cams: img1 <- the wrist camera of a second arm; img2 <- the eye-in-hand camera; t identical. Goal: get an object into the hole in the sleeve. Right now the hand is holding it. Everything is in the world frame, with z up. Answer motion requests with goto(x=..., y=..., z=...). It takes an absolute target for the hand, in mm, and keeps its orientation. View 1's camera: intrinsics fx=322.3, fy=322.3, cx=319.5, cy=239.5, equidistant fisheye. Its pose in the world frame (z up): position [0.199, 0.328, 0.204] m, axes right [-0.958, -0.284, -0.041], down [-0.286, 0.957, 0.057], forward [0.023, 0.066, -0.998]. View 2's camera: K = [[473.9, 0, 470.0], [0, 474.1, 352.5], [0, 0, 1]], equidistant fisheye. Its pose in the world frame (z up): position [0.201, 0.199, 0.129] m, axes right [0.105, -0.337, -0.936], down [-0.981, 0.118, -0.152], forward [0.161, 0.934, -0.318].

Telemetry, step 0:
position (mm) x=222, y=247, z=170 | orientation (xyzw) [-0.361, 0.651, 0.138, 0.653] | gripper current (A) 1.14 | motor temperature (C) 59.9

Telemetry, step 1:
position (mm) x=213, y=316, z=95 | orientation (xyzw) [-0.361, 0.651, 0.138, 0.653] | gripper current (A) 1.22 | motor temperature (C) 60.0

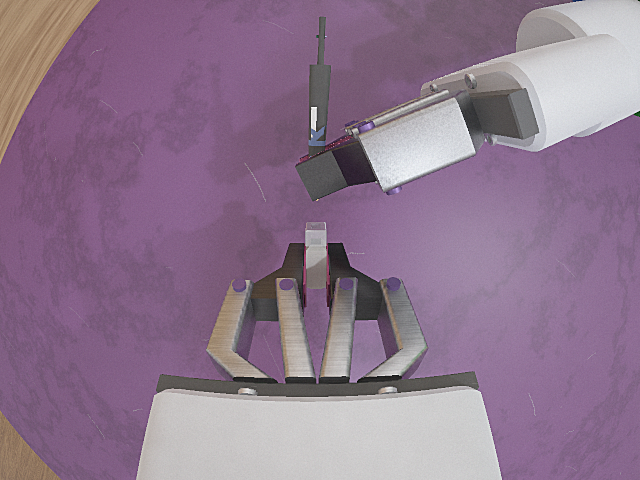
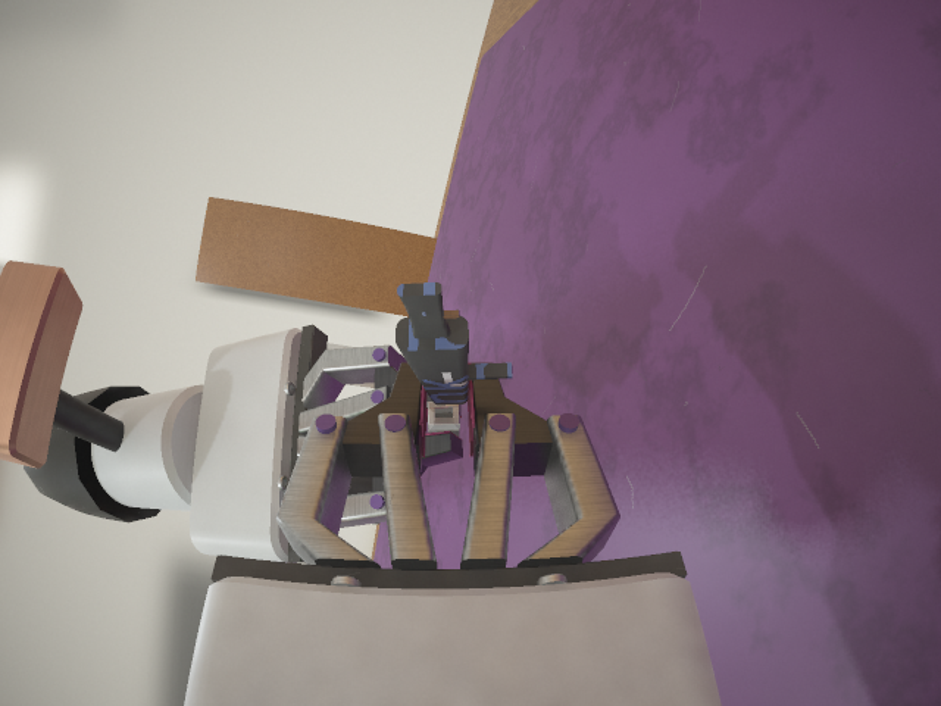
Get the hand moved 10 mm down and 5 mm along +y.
goto(x=213, y=321, z=85)
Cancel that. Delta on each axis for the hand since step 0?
x=-9, y=69, z=-75
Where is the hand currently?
x=213, y=316, z=95
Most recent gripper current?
1.22 A
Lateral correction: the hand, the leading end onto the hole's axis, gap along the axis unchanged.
goto(x=212, y=317, z=97)
